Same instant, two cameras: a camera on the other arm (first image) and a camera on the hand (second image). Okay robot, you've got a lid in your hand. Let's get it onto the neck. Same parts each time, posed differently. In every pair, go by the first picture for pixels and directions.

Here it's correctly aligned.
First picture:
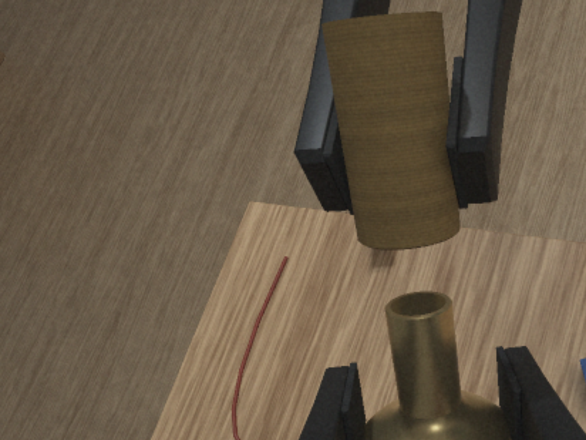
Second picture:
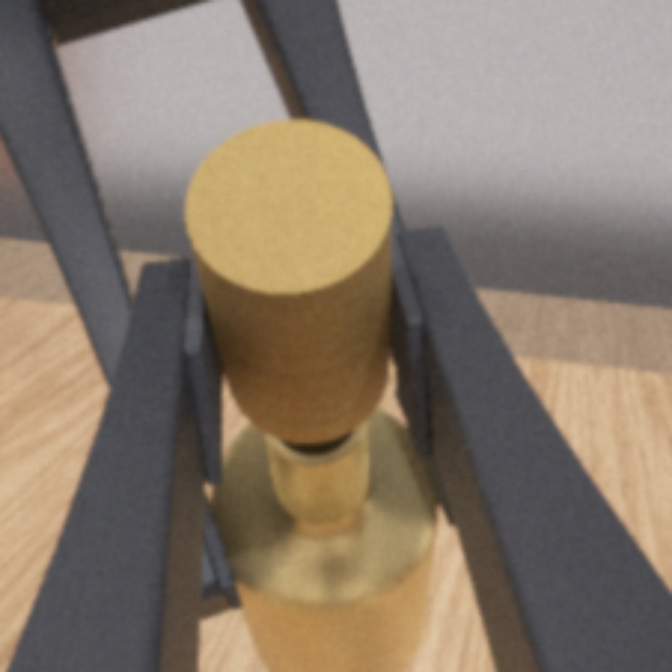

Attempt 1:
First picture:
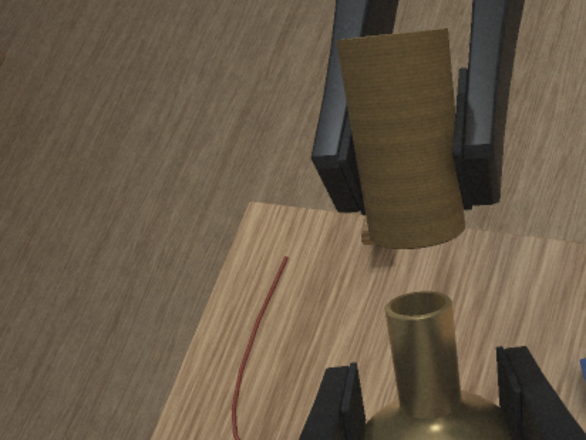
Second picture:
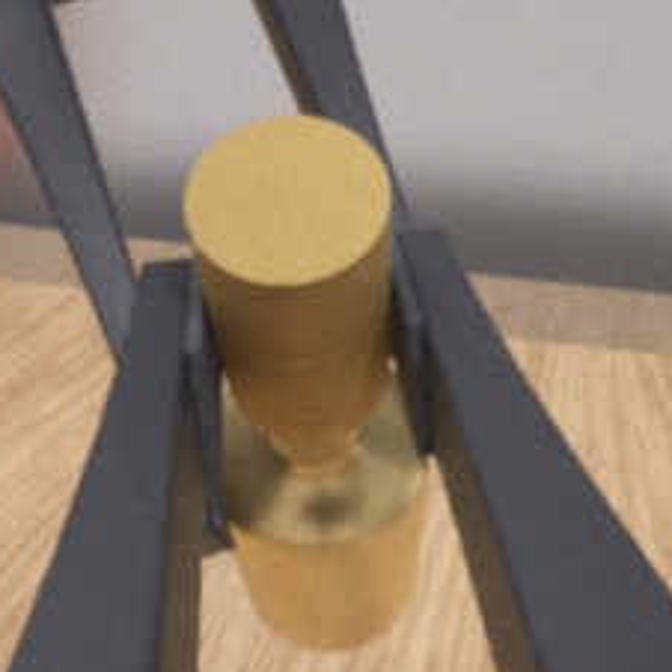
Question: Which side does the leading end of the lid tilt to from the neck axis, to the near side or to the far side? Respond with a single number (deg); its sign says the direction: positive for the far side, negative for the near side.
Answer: 2

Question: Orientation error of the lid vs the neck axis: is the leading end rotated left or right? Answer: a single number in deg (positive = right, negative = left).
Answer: 0

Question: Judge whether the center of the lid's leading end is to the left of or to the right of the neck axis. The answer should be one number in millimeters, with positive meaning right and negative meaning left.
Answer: 1

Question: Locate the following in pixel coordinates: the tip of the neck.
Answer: (418, 303)

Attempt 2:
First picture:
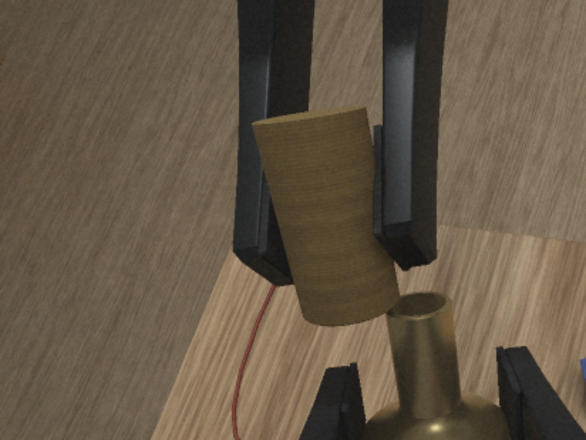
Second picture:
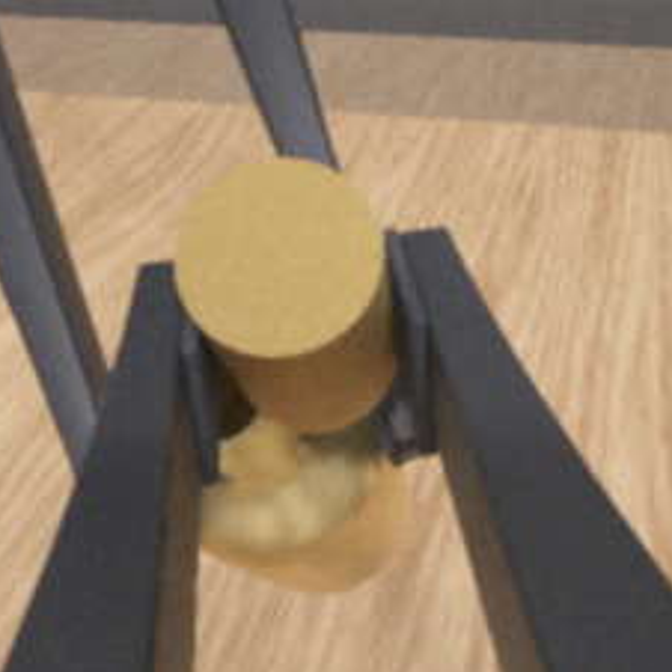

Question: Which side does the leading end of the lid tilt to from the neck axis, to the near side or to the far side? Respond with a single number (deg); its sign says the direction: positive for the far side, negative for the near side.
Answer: -1

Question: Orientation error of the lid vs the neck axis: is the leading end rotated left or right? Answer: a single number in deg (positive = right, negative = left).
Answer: 2

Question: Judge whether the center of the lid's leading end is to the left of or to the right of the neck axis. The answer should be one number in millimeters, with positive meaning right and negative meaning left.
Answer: -11

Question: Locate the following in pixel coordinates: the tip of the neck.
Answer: (418, 303)
